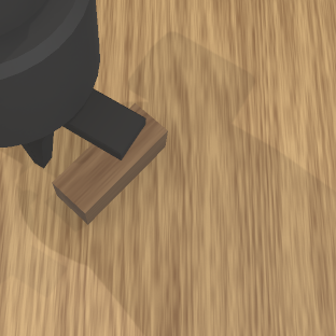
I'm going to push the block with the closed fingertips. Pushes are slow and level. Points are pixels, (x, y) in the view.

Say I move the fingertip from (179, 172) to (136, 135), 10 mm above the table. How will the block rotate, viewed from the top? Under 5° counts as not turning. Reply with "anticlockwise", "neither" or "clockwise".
anticlockwise
